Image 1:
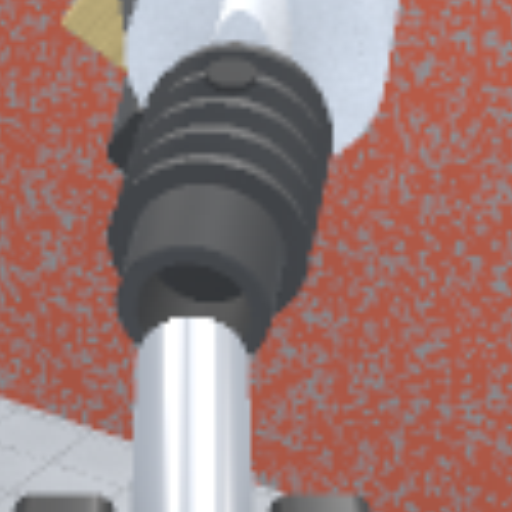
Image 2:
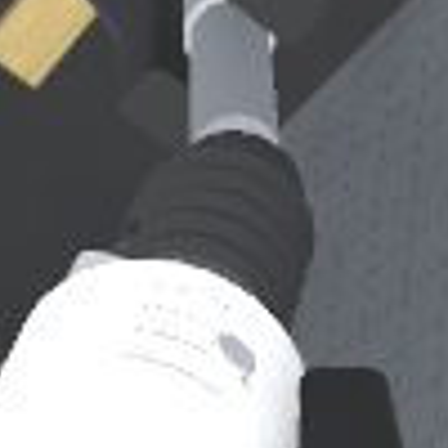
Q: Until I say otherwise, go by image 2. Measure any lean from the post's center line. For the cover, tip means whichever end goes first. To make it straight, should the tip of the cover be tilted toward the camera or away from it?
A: The tip should be tilted 1.8° away from the camera.

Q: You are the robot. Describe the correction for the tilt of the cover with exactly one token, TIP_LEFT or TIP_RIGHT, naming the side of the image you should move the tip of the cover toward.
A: TIP_LEFT

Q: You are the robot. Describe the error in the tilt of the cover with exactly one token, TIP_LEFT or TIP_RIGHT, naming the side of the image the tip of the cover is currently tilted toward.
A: TIP_RIGHT
